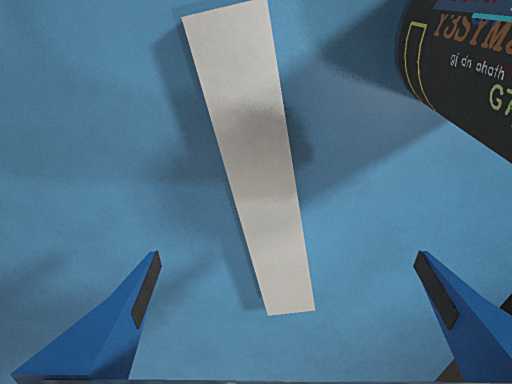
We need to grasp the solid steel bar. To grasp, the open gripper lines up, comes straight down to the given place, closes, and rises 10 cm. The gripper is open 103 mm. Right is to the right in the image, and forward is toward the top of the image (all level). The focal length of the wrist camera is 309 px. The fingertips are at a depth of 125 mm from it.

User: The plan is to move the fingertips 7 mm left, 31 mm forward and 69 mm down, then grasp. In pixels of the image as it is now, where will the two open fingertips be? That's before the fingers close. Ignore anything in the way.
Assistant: (173, 125) and (364, 123)

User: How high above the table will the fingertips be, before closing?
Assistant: 8 mm

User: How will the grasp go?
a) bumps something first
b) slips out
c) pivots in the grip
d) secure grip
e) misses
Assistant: c
